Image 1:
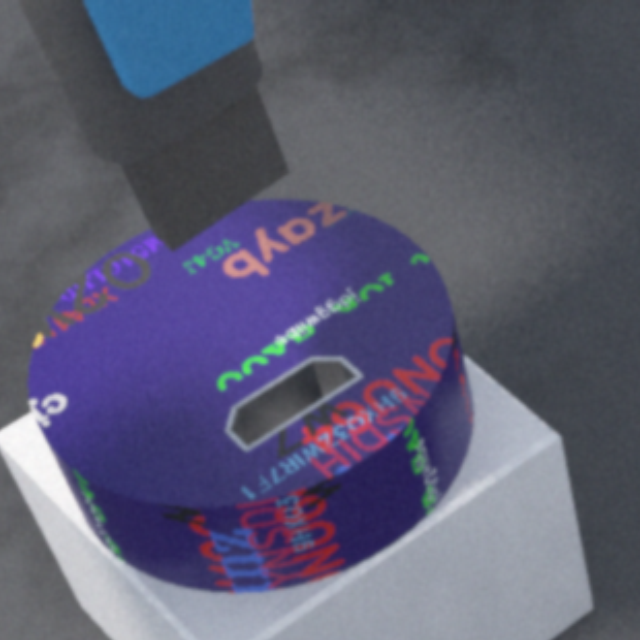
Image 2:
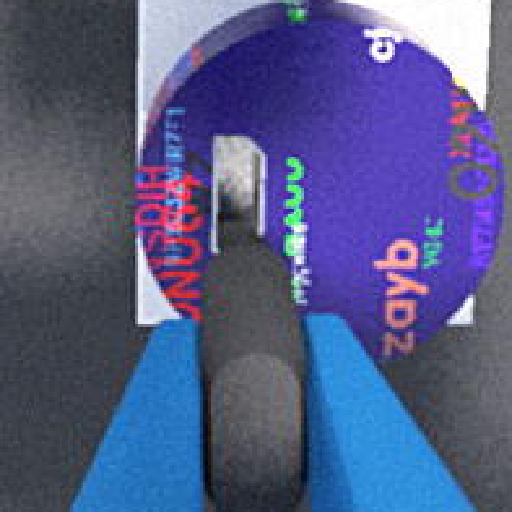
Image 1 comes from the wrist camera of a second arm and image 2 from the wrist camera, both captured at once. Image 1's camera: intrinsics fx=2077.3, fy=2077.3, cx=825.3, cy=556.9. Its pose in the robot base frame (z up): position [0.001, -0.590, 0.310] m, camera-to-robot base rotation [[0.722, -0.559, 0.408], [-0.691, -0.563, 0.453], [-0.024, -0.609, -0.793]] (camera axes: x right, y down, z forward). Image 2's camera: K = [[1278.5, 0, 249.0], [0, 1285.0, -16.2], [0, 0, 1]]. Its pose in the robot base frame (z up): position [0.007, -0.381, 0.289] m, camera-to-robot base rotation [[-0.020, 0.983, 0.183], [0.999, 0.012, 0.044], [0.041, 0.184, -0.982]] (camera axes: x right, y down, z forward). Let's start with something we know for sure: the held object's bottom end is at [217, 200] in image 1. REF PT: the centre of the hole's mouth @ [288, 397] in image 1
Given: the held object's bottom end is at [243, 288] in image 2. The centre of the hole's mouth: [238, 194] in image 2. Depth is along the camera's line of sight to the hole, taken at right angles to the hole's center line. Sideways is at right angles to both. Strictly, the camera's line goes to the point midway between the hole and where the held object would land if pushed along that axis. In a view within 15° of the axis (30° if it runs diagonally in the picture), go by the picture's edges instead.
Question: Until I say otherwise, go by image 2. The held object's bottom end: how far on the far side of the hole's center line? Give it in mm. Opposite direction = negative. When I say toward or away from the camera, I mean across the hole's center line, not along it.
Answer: -0.9
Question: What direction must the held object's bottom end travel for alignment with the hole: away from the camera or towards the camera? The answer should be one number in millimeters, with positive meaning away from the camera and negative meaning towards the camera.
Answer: +0.9
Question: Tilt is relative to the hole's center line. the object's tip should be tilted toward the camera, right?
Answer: yes
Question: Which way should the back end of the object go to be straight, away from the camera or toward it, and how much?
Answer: Away from the camera, 4 degrees.
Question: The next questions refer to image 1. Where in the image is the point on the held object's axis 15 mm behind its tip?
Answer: [183, 120]
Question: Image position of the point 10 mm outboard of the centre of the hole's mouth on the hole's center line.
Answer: [273, 353]
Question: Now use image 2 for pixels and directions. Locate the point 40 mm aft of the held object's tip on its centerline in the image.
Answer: [253, 412]
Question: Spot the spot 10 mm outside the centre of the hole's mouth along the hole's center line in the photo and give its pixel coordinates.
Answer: [240, 214]
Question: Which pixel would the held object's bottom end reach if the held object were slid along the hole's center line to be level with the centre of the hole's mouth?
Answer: [234, 190]
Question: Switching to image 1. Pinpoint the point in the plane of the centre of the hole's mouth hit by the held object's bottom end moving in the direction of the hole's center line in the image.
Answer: [286, 403]
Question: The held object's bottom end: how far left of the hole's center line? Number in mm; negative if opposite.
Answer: +0.5
